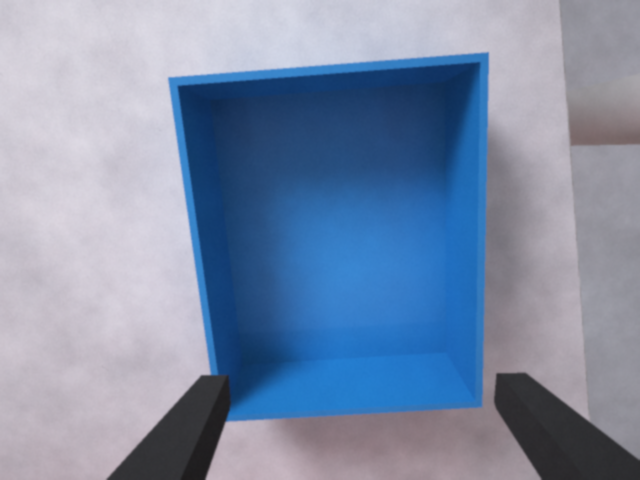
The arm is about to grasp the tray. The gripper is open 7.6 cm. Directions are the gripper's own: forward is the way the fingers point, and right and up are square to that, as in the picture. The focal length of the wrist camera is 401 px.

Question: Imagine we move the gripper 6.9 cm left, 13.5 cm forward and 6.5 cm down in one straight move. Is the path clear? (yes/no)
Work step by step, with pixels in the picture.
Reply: Path of the gripper's tip: (361, 388) to (236, 358)
Height above the table: 15.7 cm to 2.3 cm
Nothing is in the way.
Answer: yes

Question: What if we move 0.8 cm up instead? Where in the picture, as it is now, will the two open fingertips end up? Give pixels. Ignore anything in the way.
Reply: (228, 362) and (498, 360)

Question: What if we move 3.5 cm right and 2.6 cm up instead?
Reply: (351, 301) and (633, 298)

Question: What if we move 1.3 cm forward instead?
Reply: (239, 365) and (477, 363)

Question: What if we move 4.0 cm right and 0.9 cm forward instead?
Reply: (365, 371) and (613, 369)

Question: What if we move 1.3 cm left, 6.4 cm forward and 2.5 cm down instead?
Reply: (237, 356) and (404, 354)

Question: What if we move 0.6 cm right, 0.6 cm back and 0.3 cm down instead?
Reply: (248, 411) and (526, 409)

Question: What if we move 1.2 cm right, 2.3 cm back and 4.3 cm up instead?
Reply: (248, 269) and (616, 265)
